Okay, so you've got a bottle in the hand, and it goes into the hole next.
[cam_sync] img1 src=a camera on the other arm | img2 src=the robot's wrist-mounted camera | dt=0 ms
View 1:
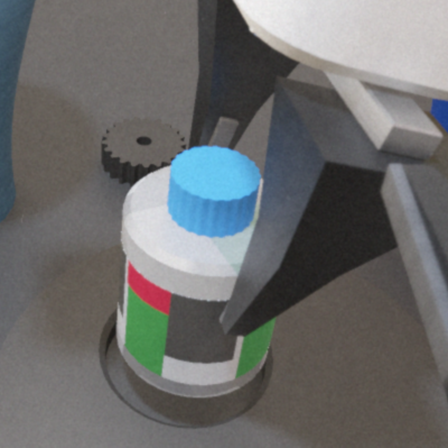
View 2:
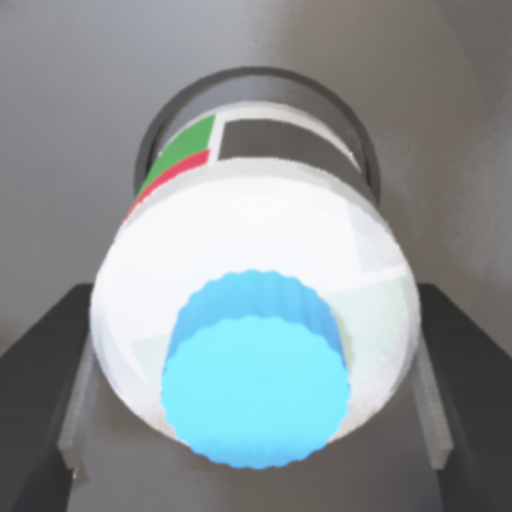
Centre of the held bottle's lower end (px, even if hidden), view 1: (191, 337)
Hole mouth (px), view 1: (186, 349)
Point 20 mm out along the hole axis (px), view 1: (192, 307)
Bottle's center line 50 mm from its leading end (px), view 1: (210, 211)
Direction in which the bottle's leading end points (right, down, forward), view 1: [-0.07, 0.80, 0.60]
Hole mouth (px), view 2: (256, 196)
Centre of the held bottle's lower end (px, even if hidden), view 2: (255, 211)
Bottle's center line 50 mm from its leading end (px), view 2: (255, 339)
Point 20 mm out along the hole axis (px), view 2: (251, 231)
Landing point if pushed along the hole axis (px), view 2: (256, 202)
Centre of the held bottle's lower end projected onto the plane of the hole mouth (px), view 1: (190, 349)
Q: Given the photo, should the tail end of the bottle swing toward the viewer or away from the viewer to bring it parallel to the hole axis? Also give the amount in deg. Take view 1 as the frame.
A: Toward, 2°
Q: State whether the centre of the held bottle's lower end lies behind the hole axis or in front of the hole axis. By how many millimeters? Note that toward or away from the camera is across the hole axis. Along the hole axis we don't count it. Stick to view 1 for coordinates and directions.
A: Behind, 0.4 mm
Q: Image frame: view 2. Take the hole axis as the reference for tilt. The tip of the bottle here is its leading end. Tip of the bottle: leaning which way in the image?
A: Left
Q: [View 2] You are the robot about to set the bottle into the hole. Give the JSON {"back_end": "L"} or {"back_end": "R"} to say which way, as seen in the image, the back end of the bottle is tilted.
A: {"back_end": "R"}
